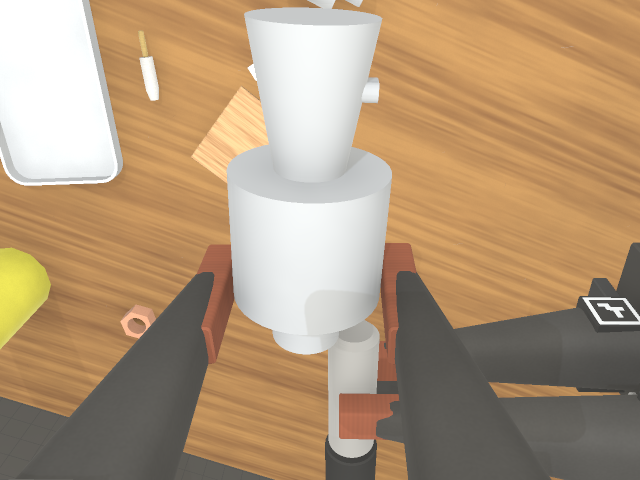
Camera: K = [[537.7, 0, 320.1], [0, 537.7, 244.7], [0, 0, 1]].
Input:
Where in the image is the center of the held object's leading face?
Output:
(305, 332)

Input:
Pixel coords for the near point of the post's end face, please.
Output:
(354, 342)

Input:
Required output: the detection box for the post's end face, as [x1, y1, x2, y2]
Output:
[334, 317, 373, 342]

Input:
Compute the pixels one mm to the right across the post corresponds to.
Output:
3.3

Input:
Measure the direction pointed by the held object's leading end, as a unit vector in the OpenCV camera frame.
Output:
[-0.03, 0.87, 0.50]

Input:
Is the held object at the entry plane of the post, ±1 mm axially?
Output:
yes

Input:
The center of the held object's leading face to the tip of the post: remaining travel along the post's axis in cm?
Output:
0.06 cm

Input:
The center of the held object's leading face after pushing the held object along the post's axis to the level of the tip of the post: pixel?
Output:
(305, 334)

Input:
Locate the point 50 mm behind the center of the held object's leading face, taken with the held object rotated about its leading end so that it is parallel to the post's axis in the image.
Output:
(300, 179)

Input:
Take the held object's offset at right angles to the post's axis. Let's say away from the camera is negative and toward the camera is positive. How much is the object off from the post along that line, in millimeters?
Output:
+2.2 mm

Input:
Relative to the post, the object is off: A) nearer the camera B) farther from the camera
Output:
A

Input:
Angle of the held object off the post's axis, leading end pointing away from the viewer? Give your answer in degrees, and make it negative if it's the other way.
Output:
-1
